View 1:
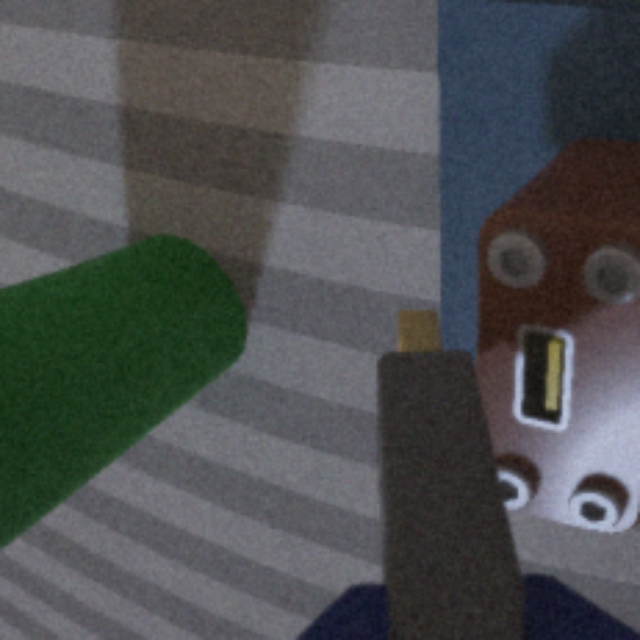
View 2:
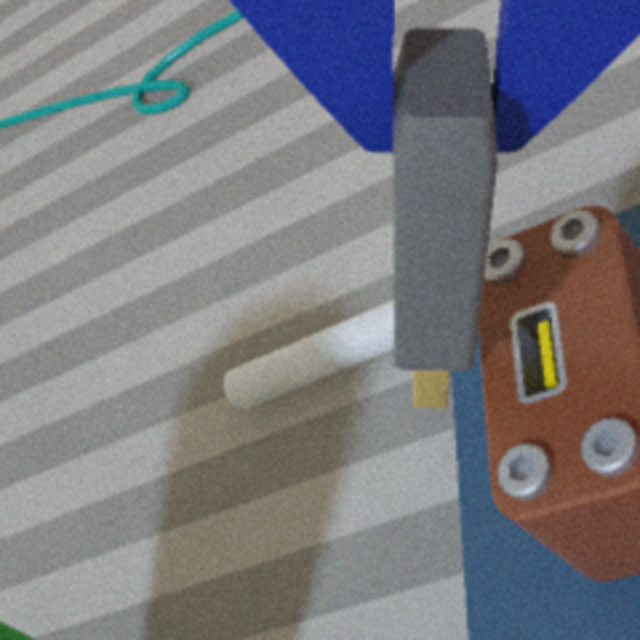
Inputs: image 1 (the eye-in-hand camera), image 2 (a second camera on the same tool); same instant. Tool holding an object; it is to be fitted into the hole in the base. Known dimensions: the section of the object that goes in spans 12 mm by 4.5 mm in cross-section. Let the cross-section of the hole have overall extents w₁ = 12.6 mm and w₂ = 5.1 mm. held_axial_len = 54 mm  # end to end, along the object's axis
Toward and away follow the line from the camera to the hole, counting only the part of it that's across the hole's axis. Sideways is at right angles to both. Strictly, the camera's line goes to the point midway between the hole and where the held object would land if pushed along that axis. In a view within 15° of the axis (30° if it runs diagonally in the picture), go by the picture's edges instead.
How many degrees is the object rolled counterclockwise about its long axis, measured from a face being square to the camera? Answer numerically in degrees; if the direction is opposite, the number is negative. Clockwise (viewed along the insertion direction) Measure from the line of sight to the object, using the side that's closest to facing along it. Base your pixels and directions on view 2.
4
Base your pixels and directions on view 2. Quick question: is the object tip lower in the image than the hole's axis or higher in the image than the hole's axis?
lower
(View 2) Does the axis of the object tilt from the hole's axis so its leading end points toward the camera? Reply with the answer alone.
no
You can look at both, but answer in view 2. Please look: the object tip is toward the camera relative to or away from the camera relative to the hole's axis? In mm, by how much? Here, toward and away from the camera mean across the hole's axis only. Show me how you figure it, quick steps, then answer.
View 2: leading end at (429, 371), hole at (537, 351)
View 1: leading end at (416, 351), hole at (543, 378)
Let g be the gap along the axis, d the offset away from view 2's camera, and s the offset downward in view 2
s ≈ 11.9 mm
In view 2 it looks 8.2 mm out along the axis: 0.63 g + 0.78 d - 0.05 s = 8.2
In view 1 it looks 6.2 mm out along the axis: 0.62 g - 0.36 d + 0.69 s = 6.2
Solving: g = 2.2 mm, d = 9.5 mm
Answer: away, 9.5 mm
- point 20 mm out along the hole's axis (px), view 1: (465, 474)
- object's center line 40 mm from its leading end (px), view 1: (445, 581)
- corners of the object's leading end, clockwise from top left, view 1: (398, 309), (436, 308), (435, 390), (397, 391)
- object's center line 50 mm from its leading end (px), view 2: (444, 101)
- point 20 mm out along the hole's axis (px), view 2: (463, 274)
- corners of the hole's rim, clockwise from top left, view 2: (516, 318), (549, 306), (560, 386), (524, 398)
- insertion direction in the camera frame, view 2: [0.53, 0.49, 0.69]
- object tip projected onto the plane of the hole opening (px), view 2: (437, 378)
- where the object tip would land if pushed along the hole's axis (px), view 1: (425, 342)
